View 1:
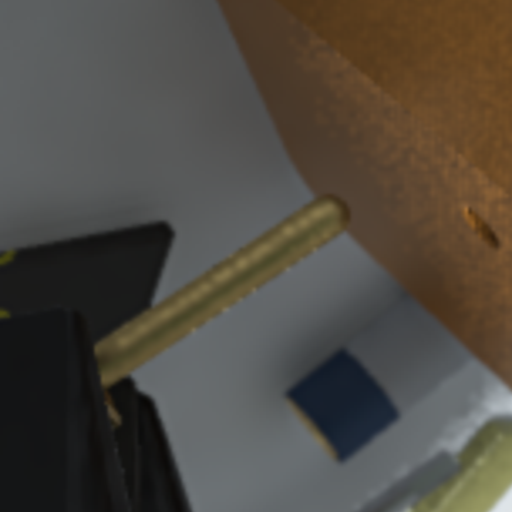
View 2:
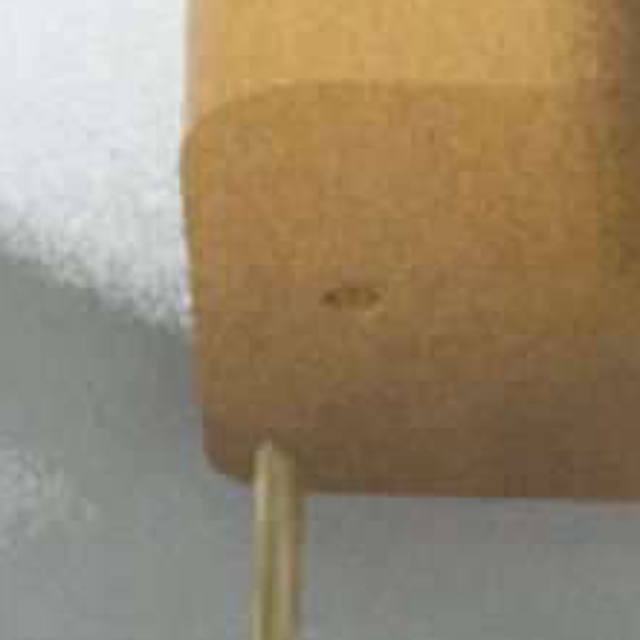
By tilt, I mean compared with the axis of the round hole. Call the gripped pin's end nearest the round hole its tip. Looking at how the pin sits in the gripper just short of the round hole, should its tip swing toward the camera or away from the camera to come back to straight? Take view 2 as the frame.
Its tip should swing 6° away from the camera.
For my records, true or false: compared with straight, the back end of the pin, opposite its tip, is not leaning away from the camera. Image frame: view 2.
False
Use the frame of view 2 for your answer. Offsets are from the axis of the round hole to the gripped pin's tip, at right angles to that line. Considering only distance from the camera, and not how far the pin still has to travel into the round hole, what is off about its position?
It is too far from the camera
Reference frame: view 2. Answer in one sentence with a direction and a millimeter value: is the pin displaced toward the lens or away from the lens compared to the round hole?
It is displaced 7.7 mm away from the lens.
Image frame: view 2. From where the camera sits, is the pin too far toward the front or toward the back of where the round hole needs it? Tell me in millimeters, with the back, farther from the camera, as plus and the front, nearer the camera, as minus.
+7.7 mm
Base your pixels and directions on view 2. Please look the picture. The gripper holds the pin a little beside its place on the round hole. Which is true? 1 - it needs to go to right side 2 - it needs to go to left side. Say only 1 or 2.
1
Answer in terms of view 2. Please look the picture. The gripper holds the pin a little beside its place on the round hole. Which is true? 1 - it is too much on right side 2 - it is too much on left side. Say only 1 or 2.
2
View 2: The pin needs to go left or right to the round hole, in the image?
Right
